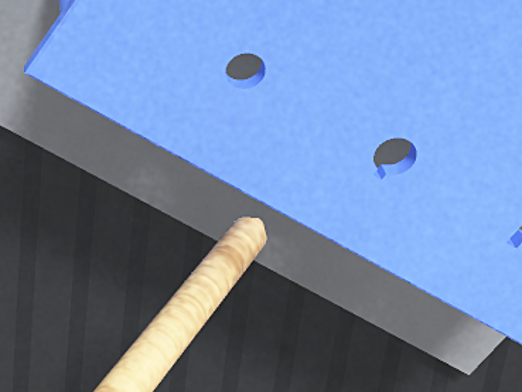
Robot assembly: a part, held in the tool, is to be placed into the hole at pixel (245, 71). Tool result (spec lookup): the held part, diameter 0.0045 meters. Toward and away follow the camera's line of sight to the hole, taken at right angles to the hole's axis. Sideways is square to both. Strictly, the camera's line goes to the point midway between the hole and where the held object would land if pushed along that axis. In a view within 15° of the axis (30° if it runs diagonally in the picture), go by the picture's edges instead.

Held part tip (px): (256,224)
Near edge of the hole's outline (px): (239,54)
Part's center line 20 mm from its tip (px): (190,307)
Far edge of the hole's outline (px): (251,87)
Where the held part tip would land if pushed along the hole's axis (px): (247,195)
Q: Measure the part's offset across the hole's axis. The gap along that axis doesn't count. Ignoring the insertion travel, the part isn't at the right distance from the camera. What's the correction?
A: Bring it closer to the camera.
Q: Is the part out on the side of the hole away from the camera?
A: Yes
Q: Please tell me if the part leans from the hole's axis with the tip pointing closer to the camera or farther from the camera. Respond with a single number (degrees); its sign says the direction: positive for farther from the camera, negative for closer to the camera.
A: 15.7
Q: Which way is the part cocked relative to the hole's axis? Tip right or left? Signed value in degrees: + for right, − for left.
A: 28.9
